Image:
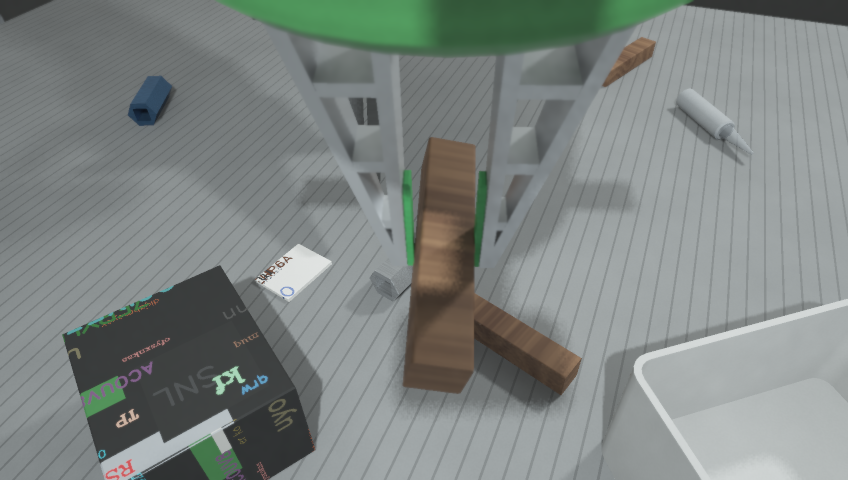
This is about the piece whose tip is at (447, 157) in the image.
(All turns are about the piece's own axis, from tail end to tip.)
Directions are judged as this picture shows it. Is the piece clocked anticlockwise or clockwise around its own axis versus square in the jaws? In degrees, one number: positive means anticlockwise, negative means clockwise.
-11
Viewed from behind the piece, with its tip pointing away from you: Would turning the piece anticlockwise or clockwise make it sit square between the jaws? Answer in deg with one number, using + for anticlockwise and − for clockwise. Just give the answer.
+11
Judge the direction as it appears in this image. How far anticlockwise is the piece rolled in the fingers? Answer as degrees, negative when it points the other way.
-11
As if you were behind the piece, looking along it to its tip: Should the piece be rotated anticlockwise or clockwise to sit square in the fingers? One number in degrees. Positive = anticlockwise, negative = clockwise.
+11
